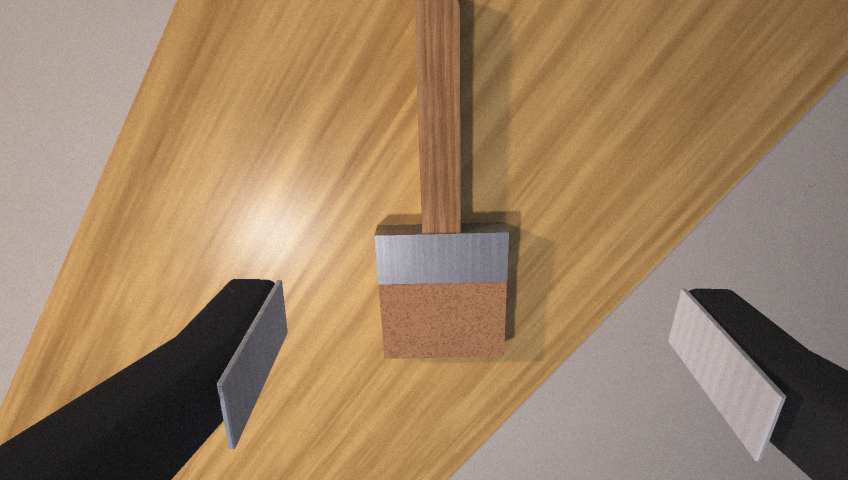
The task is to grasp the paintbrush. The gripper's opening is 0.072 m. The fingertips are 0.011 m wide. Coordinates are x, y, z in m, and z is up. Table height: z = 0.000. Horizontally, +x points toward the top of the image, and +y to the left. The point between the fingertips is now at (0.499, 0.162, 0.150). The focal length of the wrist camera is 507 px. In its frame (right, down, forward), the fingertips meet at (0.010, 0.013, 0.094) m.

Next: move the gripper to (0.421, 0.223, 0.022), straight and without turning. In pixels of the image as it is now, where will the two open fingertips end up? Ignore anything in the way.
(246, 305) and (396, 309)

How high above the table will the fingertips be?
0.022 m

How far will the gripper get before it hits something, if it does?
All the way
